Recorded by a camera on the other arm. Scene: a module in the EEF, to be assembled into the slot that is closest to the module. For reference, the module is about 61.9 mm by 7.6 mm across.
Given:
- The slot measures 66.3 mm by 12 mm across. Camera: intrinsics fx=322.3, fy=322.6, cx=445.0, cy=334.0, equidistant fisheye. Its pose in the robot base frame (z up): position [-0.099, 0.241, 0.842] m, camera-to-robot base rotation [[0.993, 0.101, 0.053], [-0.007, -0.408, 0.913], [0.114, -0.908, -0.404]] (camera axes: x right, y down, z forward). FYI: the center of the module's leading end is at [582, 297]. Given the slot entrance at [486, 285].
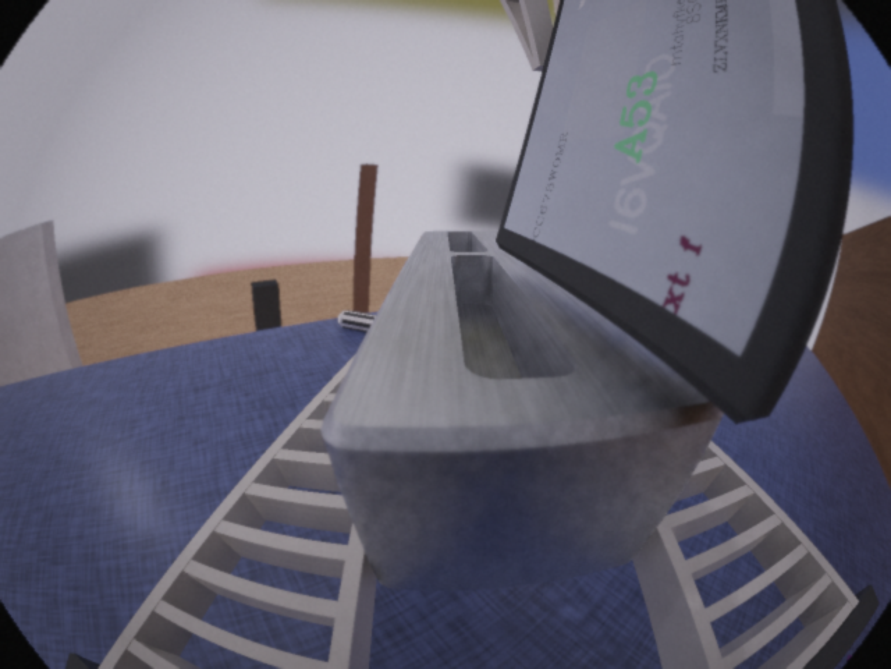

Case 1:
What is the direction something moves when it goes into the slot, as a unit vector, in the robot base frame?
[0.13, 0.00, -0.99]
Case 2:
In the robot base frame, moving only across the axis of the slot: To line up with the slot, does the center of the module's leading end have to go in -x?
yes
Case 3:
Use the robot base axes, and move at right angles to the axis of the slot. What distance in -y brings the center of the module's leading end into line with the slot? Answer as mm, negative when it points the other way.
-15.5
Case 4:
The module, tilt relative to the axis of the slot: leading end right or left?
left
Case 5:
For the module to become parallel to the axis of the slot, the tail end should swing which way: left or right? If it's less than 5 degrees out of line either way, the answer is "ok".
left
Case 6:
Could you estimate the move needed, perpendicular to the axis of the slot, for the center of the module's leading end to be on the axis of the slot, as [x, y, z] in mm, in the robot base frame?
[-12.5, 15.5, -1.6]
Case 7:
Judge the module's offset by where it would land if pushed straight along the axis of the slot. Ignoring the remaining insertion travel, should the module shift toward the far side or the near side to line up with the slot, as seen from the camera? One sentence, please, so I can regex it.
It should shift toward the far side.
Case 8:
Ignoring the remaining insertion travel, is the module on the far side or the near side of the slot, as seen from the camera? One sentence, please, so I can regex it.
It is on the near side.
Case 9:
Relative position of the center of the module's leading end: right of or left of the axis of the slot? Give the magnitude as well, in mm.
right, 16.3 mm
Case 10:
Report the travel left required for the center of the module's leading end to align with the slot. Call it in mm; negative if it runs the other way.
+16.3
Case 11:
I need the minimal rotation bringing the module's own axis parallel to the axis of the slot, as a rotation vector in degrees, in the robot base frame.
[-1, -15, 0]
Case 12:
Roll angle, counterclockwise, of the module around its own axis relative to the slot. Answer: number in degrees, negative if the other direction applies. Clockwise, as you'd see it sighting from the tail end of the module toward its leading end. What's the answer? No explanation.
+12
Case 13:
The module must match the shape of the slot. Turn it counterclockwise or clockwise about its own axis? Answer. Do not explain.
clockwise
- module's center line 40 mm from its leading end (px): [647, 59]
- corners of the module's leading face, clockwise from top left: [498, 248], [518, 253], [752, 421], [735, 425]
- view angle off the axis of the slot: 75 degrees
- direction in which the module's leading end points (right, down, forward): [-0.24, 0.88, 0.40]
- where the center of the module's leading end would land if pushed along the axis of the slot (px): [580, 313]
